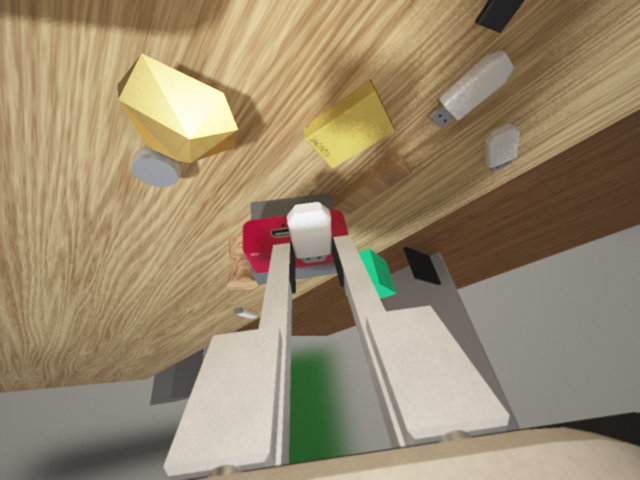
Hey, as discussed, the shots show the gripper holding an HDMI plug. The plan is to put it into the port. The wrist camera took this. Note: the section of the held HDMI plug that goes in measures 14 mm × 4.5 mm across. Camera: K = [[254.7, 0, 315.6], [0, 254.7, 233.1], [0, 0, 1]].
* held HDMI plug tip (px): [314, 258]
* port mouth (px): [283, 232]
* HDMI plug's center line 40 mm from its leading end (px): [308, 211]
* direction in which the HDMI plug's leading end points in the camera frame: [0.06, 0.60, 0.79]
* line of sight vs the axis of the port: 33°
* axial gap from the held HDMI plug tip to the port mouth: 3 mm
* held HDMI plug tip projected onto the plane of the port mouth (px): [314, 261]

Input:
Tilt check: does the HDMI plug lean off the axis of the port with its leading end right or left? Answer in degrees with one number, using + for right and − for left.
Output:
2

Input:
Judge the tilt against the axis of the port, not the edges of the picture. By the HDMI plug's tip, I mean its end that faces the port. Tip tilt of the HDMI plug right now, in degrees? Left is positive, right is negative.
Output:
-2°

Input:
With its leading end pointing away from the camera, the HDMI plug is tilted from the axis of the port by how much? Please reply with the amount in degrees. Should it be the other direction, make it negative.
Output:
-6

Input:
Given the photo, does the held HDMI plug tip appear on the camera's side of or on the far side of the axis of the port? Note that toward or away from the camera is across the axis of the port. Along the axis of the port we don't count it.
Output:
camera's side

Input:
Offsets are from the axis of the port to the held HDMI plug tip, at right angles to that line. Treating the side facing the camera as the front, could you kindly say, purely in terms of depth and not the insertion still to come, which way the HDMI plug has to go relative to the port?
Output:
Toward the back
